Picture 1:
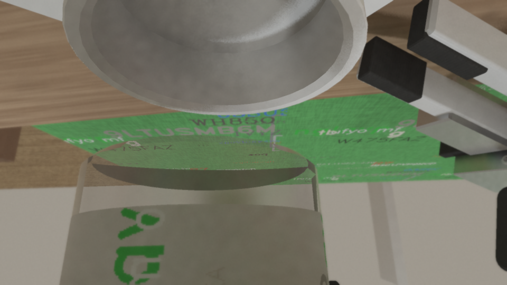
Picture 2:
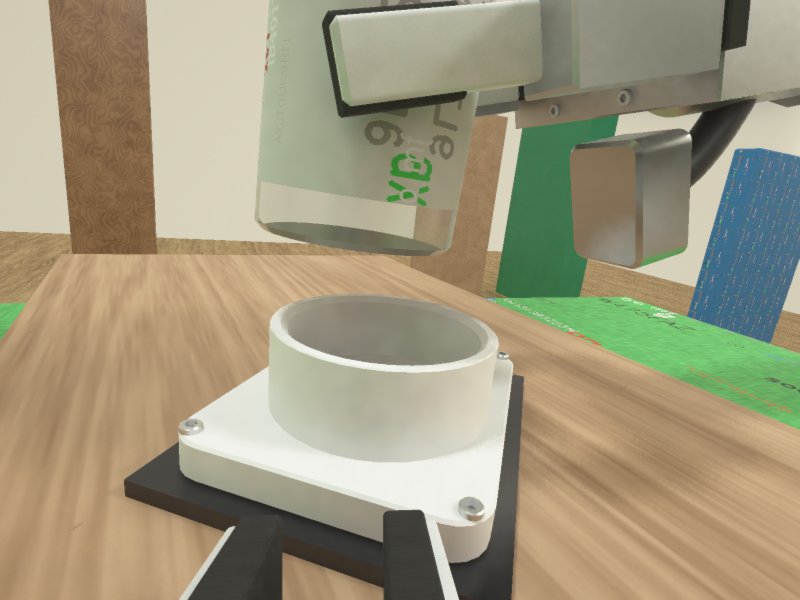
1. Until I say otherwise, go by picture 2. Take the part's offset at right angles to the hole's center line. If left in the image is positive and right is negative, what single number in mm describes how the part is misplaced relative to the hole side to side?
+12.3 mm
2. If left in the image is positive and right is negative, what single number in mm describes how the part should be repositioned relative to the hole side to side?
-12.3 mm
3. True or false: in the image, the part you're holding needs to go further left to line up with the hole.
False
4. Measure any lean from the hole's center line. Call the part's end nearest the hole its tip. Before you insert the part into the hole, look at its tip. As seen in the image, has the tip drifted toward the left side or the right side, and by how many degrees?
The left side, 3 degrees
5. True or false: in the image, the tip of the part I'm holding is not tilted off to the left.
False
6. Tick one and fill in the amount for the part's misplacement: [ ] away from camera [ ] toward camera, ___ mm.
Away from camera, 1.9 mm
